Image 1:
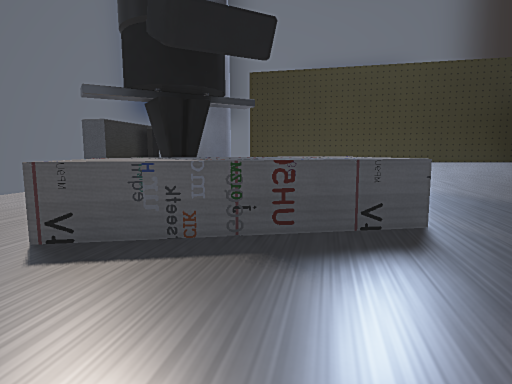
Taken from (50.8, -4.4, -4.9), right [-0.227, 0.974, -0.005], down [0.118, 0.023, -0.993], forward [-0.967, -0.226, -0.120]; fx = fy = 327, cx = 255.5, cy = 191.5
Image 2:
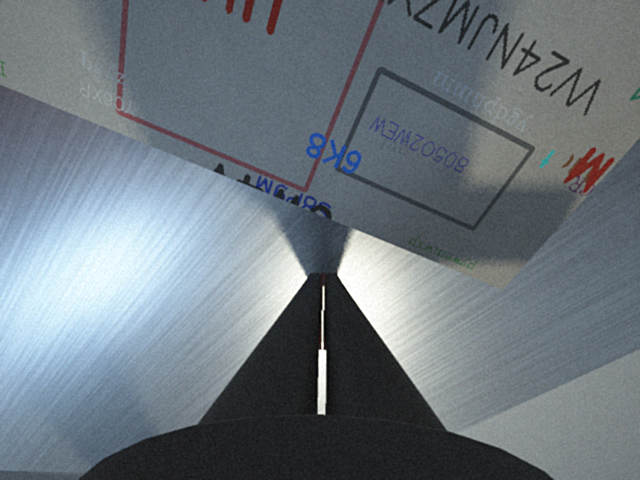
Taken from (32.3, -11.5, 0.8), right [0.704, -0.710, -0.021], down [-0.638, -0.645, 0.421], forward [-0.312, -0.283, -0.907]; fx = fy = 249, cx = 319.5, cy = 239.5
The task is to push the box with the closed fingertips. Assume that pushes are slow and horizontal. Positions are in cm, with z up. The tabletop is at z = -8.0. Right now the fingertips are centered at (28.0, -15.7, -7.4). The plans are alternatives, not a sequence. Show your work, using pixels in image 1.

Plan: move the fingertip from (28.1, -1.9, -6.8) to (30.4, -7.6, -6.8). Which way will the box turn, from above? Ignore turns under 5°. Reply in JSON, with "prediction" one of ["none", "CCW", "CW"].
Center of mass: (235, 185)
Path: (371, 180) to (280, 182)
Looking along the push, its line passes 3.1 cm right of the center of mass.
Pushing on the right turns it counterclockwise.
Answer: {"prediction": "CCW"}

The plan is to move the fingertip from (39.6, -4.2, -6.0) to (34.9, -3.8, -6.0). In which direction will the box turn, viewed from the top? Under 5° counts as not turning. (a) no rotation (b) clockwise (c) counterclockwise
Center of mass: (235, 185)
Path: (337, 185) to (344, 175)
Looking along the push, its line passes 5.5 cm right of the center of mass.
Pushing on the right turns it counterclockwise.
Answer: c

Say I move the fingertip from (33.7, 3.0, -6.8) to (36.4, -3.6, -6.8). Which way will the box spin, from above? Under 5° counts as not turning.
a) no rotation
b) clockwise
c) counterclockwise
Center of mass: (235, 185)
Path: (497, 193) to (351, 197)
Looking along the push, its line passes 3.9 cm left of the center of mass.
Pushing on the left turns it clockwise.
Answer: b
